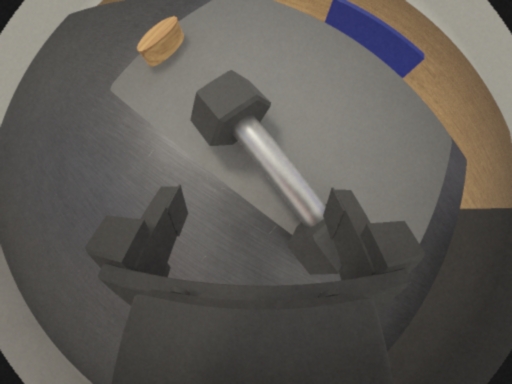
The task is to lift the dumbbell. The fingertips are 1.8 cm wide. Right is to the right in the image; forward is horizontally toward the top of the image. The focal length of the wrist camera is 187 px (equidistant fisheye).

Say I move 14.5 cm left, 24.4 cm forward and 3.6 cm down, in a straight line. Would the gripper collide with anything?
No

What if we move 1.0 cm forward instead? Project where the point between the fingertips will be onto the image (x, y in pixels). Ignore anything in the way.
[255, 179]

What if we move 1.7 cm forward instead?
[255, 165]

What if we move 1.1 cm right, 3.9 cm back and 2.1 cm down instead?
[274, 267]

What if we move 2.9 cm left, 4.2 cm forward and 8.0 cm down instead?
[224, 156]

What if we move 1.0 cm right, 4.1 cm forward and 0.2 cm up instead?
[277, 116]

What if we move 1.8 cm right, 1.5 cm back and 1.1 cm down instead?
[290, 230]

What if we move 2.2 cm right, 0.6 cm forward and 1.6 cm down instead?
[295, 191]

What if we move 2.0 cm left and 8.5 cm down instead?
[233, 202]
